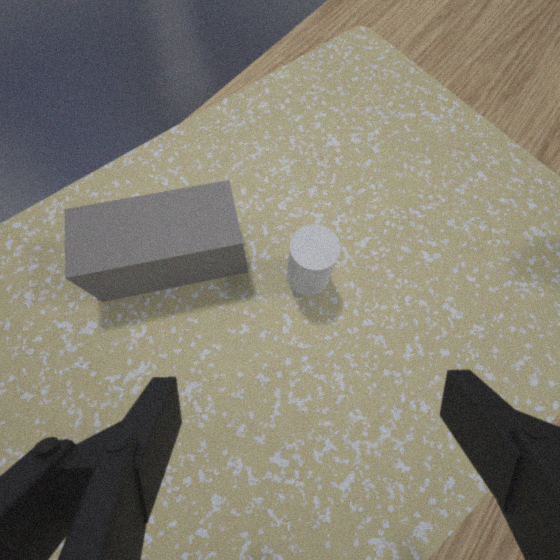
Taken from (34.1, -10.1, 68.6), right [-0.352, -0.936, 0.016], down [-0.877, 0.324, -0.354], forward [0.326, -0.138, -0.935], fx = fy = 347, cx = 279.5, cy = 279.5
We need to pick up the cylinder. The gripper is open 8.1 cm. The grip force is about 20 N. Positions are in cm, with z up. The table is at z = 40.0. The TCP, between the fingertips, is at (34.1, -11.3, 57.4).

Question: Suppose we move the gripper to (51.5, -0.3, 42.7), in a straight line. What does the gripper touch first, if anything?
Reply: The block

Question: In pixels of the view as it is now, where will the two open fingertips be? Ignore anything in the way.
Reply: (39, 245) and (139, 243)

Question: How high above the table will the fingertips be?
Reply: 2.7 cm

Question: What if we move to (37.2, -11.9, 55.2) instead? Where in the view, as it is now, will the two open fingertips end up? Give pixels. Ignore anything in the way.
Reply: (189, 318) and (392, 314)

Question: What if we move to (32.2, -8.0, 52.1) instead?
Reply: (145, 479) and (340, 473)

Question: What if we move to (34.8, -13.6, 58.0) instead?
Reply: (243, 346) and (506, 340)

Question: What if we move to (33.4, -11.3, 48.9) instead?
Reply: (223, 417) and (376, 413)

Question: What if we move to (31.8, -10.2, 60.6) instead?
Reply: (112, 530) and (525, 516)

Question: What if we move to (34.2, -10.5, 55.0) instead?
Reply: (173, 407) and (392, 401)

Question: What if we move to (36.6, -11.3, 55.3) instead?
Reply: (176, 337) and (385, 332)

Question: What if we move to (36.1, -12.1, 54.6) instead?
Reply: (203, 344) and (404, 339)
